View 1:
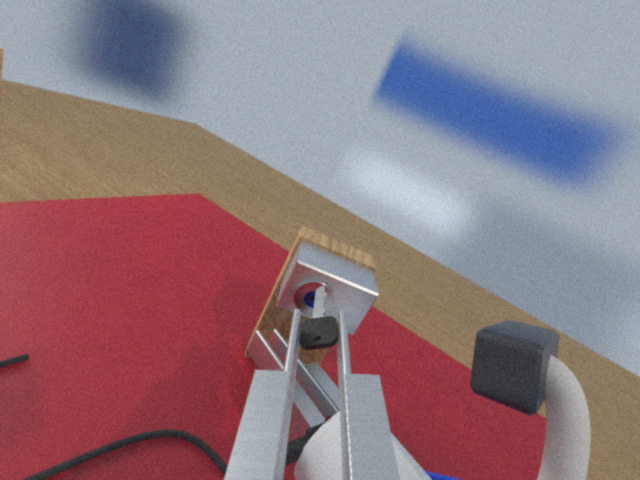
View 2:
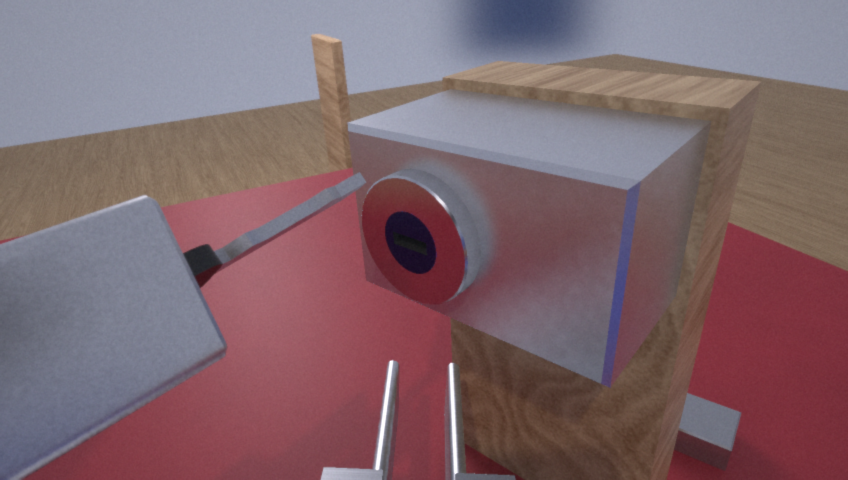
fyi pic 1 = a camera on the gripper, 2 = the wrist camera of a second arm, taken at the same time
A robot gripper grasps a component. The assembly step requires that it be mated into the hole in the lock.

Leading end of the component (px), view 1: (322, 287)
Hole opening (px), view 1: (313, 299)
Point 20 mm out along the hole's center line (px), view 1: (312, 315)
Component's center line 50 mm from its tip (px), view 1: (318, 341)
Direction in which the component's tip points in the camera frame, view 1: [0.06, -0.44, 0.89]
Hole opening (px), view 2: (409, 243)
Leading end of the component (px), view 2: (359, 179)
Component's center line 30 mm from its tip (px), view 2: (219, 259)
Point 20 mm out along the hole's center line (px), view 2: (340, 284)
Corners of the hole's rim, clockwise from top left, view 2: (393, 231), (426, 242), (427, 255), (394, 243)
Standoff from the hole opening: 11.5 mm
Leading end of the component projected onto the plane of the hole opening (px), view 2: (401, 162)
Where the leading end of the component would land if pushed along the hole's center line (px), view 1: (323, 279)

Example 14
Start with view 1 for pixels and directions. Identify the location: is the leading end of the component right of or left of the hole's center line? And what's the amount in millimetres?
Right, 6.2 mm

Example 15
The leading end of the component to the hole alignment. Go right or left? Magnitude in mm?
Left, 6.2 mm

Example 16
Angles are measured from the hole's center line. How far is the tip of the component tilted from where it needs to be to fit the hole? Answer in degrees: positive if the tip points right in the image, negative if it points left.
+2°

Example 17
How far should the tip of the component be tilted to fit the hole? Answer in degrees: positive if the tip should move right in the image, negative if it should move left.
-2°

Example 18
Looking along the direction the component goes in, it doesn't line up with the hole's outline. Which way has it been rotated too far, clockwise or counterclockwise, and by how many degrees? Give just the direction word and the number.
counterclockwise 37

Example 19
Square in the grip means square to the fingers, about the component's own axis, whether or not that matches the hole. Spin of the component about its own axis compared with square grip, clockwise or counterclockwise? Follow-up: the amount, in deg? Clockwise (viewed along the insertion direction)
Counterclockwise, 15°

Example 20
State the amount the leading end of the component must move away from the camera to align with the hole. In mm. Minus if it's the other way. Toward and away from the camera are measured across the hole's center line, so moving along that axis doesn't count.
17.2

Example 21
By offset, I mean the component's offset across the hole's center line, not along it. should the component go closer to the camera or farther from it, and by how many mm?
farther from the camera, 17.2 mm

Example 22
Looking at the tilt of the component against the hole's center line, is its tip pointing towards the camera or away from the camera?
Towards

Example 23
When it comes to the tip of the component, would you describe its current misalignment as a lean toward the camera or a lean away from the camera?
Toward

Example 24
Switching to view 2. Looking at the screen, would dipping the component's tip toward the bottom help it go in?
Yes

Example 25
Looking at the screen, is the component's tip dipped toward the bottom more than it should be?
No
